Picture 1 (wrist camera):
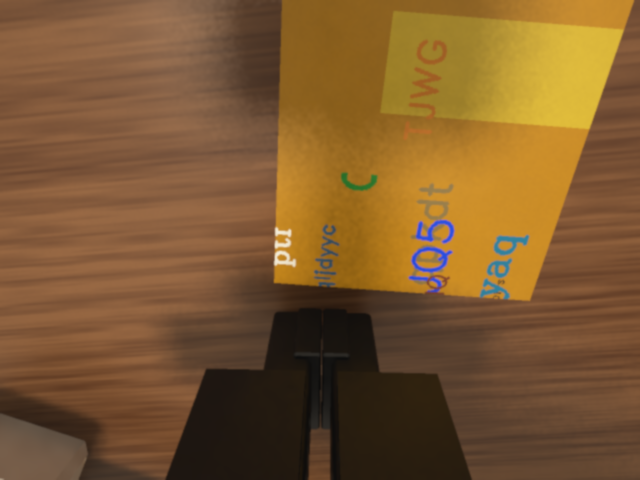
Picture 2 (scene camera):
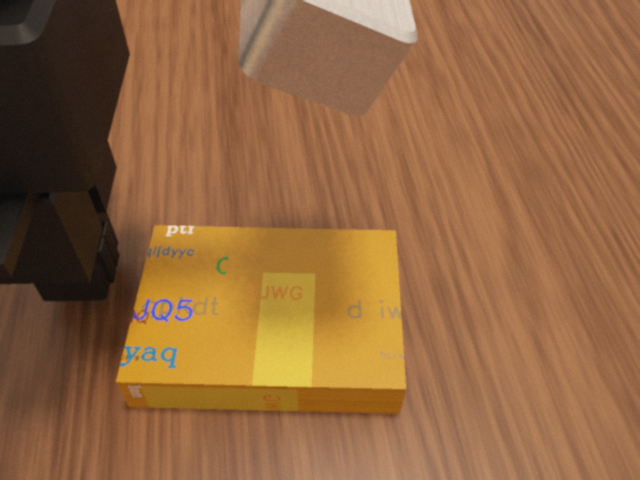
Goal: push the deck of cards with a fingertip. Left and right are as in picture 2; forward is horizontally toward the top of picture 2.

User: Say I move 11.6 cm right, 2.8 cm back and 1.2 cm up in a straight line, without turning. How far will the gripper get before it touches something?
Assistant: About 1.3 cm
